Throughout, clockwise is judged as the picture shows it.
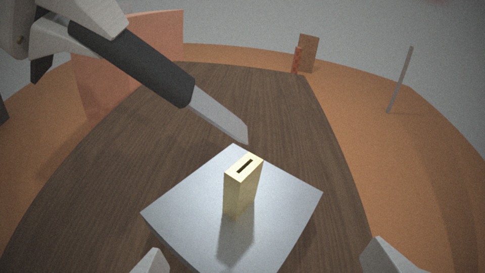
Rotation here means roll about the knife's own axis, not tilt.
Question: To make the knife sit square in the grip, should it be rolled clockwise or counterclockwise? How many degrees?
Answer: clockwise, 4°
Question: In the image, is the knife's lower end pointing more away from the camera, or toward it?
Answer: away
